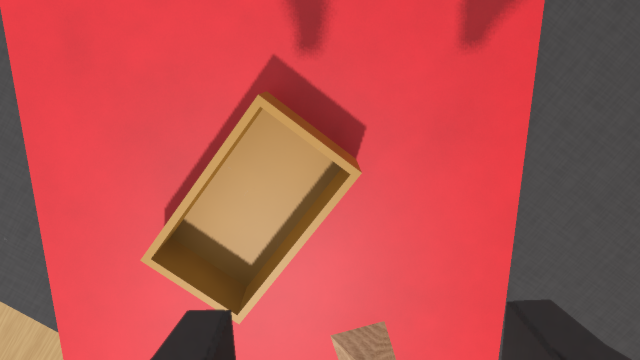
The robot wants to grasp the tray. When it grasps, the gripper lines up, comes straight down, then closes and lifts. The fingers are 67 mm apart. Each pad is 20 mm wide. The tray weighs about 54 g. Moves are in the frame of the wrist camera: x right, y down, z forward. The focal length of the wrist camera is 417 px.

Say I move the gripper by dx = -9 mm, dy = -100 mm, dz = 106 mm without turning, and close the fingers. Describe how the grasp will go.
The fingers miss it, and close on air.

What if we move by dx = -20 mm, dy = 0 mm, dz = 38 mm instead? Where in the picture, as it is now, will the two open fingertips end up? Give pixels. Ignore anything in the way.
[200, 300] and [396, 294]
